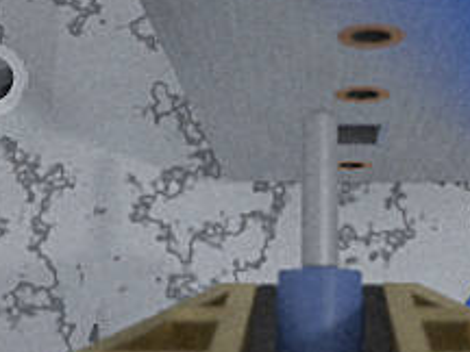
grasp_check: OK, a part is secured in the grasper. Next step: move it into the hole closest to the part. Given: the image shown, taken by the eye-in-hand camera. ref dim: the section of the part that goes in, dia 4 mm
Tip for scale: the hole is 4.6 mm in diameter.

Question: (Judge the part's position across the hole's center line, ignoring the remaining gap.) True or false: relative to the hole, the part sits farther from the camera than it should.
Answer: True

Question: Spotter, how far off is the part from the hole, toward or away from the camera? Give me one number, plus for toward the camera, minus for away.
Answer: -3.0 mm

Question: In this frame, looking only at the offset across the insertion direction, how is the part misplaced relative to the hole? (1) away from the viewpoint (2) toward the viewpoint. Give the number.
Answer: 1

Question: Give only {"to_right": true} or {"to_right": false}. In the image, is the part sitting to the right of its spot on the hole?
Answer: {"to_right": false}
